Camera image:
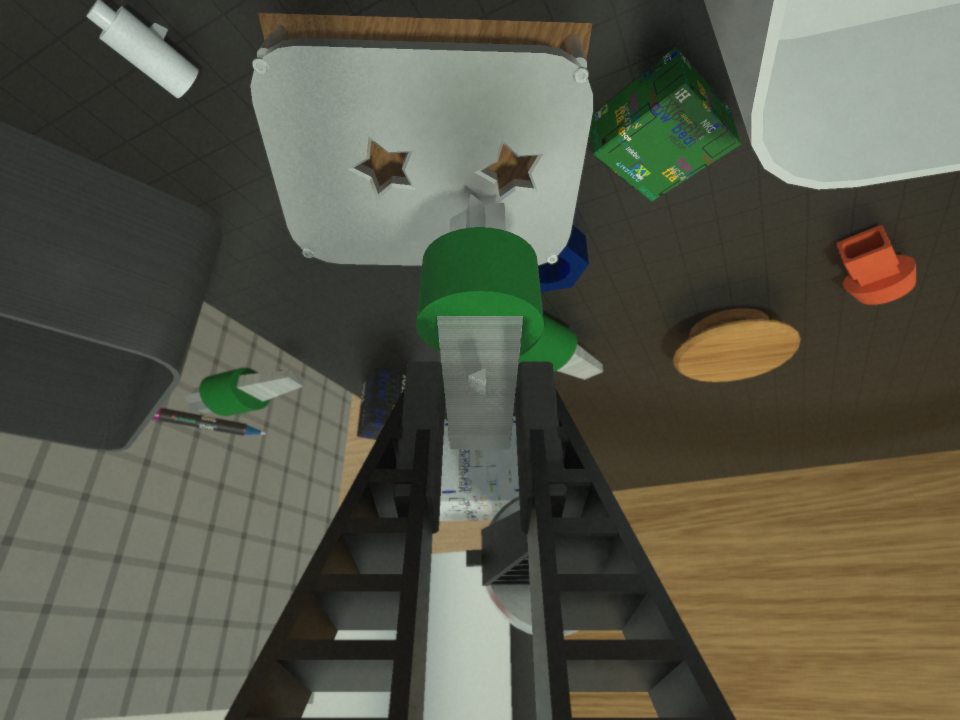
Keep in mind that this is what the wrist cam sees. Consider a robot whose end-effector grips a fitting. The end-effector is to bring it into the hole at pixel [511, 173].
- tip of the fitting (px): [480, 217]
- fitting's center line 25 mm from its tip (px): [480, 264]
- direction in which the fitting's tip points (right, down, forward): [0.00, -0.76, 0.65]
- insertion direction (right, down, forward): [0.00, -0.76, 0.65]
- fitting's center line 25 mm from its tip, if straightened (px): [480, 264]
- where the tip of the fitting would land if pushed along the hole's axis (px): [480, 202]
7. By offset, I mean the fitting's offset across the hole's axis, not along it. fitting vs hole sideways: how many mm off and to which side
11.0 mm, left
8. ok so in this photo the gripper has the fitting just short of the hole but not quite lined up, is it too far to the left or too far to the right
too far to the left
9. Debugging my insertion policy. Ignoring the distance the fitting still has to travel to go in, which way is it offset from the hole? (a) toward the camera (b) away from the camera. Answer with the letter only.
b
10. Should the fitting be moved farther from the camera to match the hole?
No
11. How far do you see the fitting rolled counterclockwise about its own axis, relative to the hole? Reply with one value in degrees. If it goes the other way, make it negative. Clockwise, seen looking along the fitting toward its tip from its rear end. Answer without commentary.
1.6
